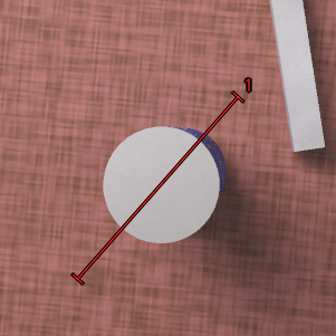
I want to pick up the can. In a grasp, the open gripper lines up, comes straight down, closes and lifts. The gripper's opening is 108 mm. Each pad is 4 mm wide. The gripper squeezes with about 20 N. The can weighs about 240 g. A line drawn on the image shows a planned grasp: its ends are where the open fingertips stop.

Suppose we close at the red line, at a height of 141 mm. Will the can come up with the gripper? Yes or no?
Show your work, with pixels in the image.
Open fingertips: (77, 278) and (237, 97)
Way in: clear.
Between the pads: nothing. They close 7 mm short of it.
Answer: No
